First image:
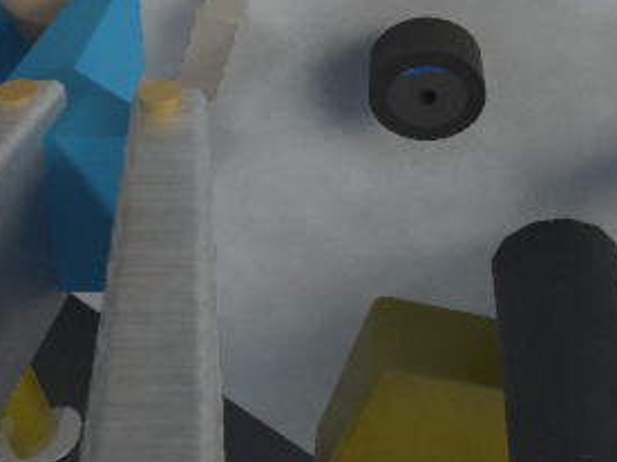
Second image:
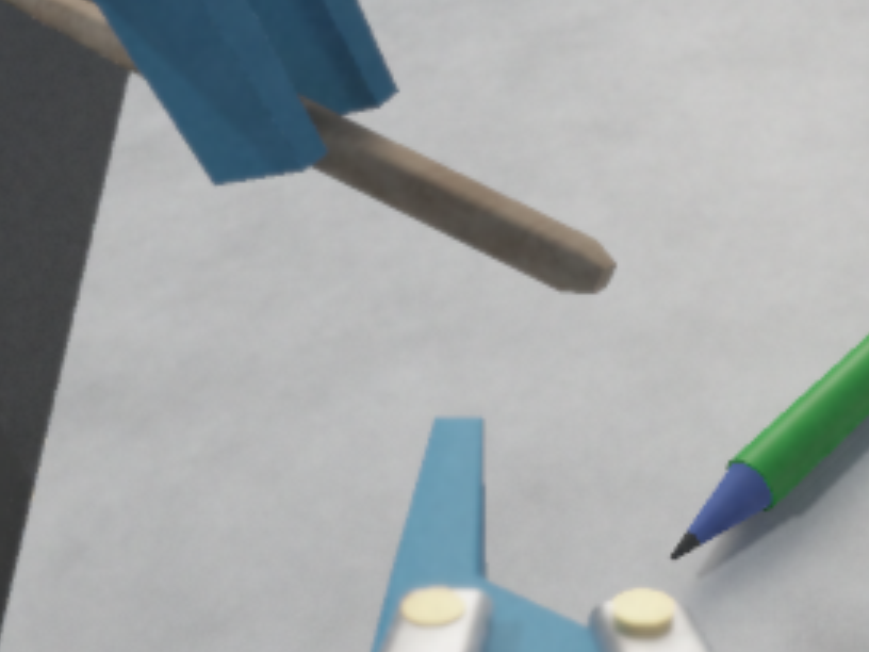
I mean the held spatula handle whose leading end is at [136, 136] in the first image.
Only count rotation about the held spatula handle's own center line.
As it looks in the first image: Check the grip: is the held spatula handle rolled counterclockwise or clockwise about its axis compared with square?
counterclockwise

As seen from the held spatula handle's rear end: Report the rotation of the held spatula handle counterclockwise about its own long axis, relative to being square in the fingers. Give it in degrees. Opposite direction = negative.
+27
